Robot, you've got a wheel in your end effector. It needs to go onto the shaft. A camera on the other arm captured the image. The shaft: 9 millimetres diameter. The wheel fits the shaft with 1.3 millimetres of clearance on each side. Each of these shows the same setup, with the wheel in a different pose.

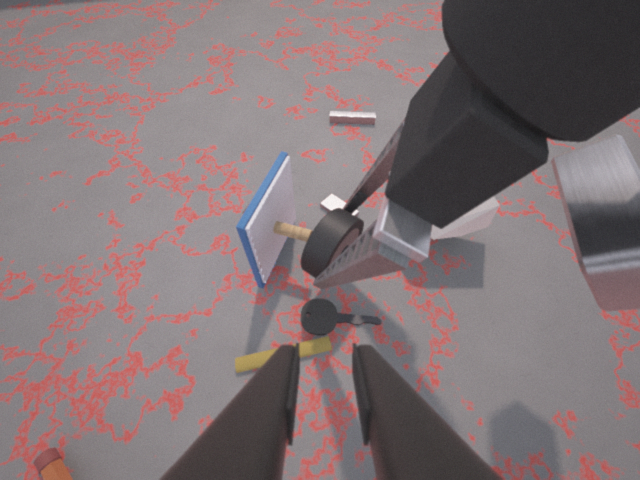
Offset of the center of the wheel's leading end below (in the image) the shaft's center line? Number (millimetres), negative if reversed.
0

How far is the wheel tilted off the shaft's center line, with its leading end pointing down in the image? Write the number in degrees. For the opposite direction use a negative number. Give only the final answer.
-15

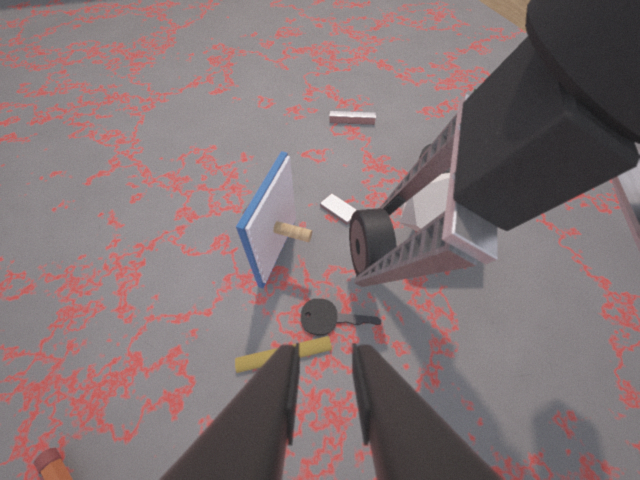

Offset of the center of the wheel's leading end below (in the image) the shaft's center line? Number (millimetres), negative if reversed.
-1

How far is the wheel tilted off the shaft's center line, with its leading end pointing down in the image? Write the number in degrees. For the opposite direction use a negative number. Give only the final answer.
20

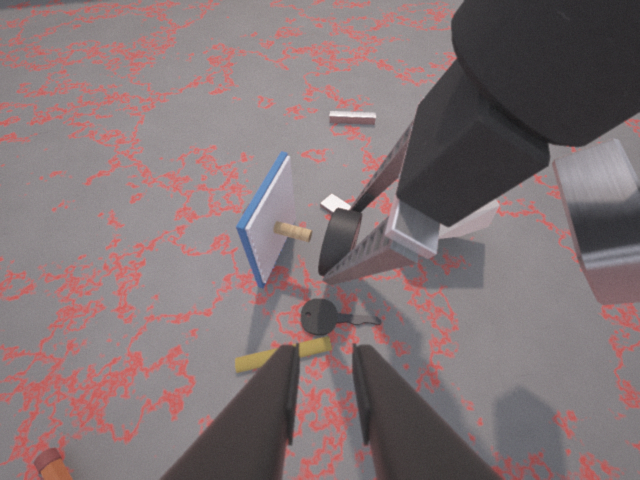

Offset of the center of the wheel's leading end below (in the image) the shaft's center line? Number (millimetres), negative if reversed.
0

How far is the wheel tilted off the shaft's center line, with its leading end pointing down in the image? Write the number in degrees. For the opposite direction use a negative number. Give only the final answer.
0

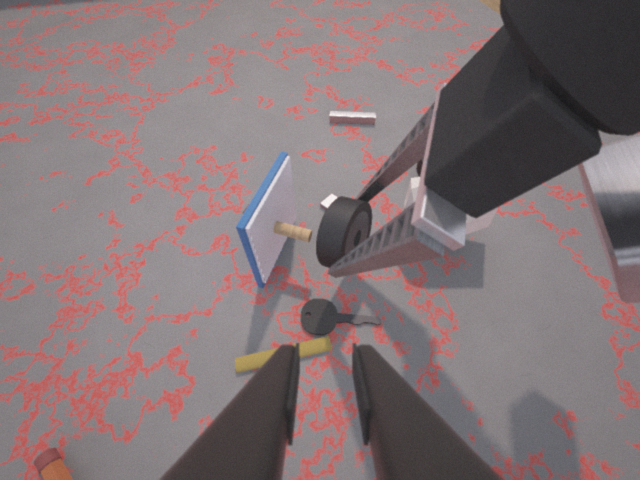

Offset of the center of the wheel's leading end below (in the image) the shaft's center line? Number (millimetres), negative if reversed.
-8

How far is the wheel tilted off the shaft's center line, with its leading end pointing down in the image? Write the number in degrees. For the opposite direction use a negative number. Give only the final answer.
-2

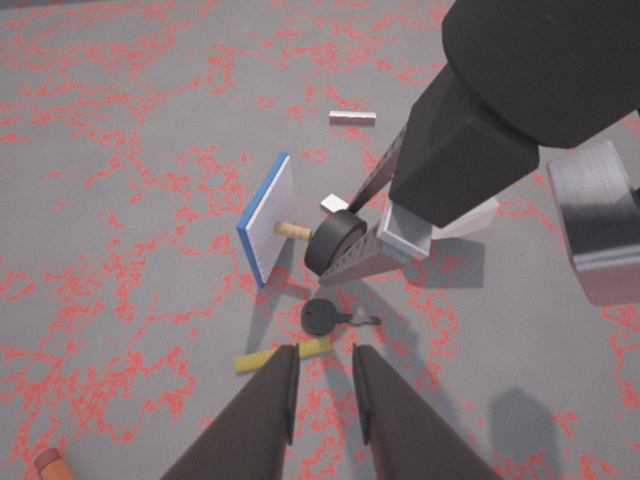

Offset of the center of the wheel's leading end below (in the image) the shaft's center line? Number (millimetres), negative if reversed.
-1

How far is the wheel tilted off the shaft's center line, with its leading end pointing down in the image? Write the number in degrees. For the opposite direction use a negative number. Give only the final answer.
-18

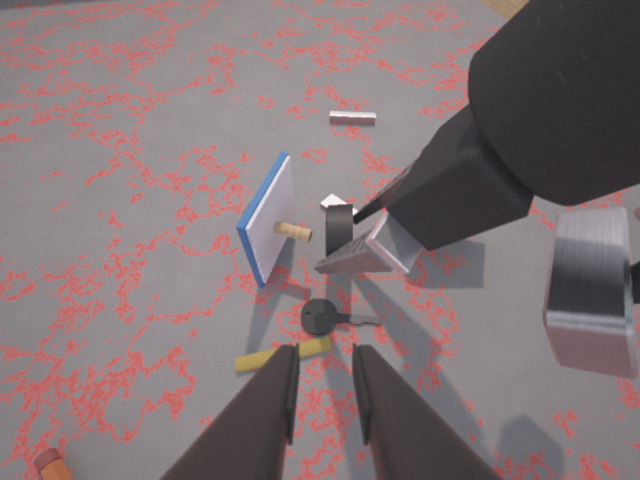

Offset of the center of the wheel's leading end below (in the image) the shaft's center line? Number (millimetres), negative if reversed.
-2

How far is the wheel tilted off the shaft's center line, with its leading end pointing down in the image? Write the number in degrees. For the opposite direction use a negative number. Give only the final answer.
15
